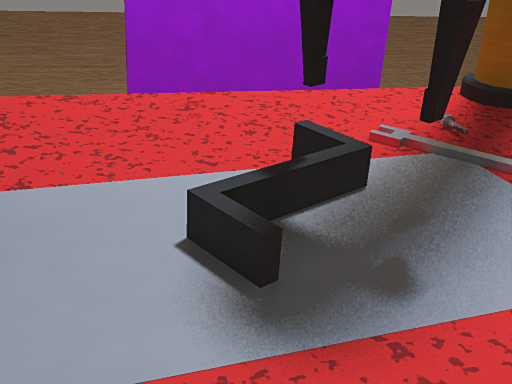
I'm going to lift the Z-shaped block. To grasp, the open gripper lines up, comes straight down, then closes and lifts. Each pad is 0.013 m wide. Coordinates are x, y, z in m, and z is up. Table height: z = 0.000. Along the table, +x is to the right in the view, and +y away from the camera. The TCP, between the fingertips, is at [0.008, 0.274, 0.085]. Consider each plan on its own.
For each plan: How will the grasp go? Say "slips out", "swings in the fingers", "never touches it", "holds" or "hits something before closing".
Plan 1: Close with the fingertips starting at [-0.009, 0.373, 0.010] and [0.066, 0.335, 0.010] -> hits something before closing
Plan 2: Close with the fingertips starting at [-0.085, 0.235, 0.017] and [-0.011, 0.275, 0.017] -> hits something before closing
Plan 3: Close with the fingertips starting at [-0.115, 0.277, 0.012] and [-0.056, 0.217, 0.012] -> holds
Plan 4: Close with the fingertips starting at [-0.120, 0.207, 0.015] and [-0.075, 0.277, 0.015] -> slips out
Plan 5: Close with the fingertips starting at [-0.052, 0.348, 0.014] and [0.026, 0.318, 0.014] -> holds
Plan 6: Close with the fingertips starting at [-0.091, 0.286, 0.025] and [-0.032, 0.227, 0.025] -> holds
